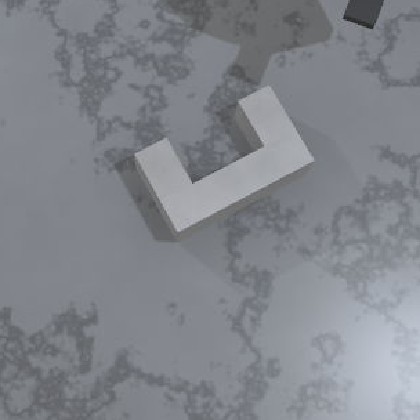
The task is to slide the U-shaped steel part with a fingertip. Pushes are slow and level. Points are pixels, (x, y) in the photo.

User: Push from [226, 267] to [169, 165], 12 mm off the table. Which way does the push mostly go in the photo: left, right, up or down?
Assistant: up

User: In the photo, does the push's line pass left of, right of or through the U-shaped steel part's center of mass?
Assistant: Left of it

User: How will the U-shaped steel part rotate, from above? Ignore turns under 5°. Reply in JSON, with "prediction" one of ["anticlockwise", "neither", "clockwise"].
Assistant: {"prediction": "clockwise"}
